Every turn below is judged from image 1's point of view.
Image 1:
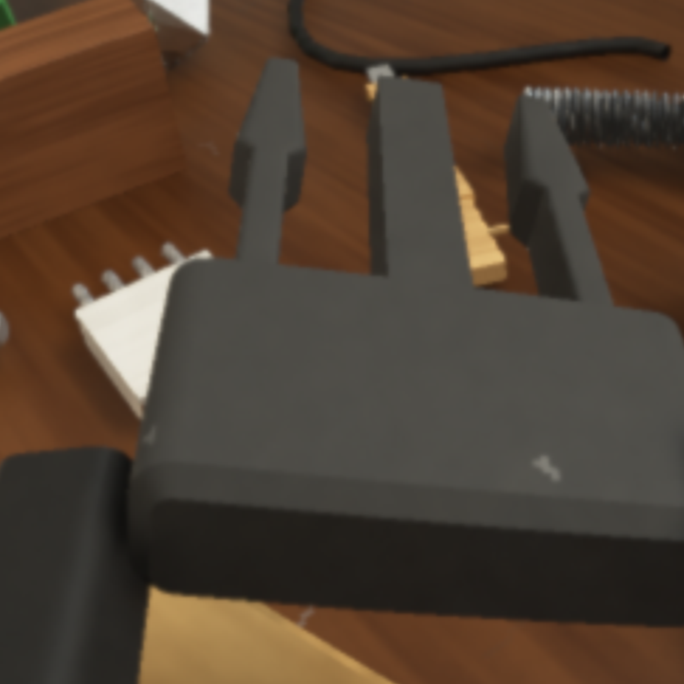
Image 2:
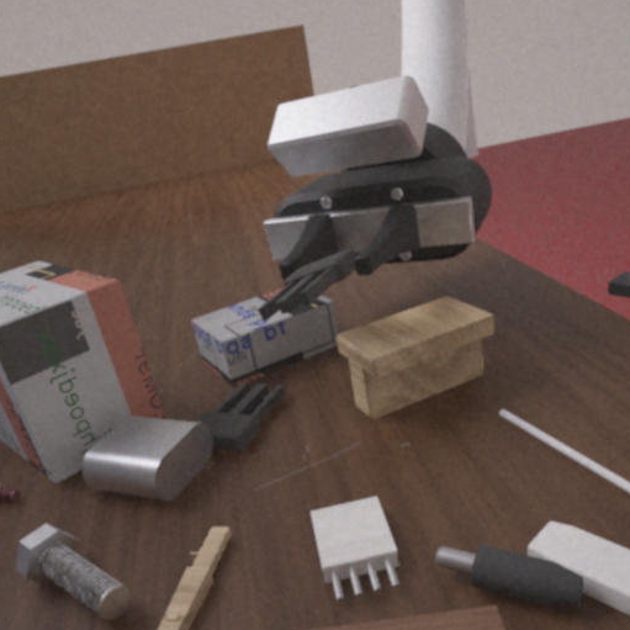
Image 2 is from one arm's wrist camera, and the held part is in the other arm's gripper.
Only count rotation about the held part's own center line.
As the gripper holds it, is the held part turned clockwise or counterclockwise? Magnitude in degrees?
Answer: 15° clockwise
